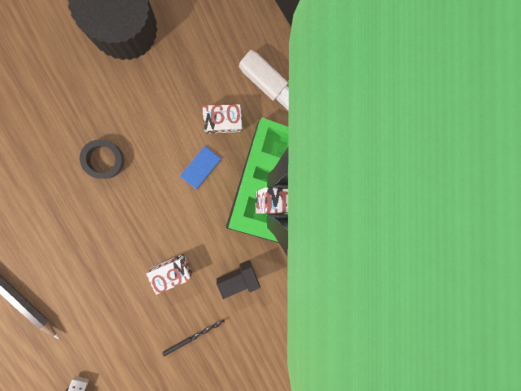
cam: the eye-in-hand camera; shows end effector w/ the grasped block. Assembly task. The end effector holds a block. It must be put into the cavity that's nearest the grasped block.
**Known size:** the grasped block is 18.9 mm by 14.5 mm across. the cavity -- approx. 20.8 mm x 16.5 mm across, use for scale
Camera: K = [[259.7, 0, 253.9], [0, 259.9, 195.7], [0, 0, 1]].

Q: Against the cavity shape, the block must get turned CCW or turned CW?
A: CW
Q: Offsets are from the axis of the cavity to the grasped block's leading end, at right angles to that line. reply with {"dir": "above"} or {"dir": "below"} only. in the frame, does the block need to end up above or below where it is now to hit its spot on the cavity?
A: {"dir": "below"}
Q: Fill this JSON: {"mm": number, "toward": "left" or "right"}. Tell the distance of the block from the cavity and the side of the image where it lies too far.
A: {"mm": 1.4, "toward": "right"}
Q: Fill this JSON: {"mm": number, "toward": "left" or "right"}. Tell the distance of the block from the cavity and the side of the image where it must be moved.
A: {"mm": 1.4, "toward": "left"}
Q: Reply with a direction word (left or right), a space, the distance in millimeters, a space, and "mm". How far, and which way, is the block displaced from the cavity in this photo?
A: right 1.4 mm
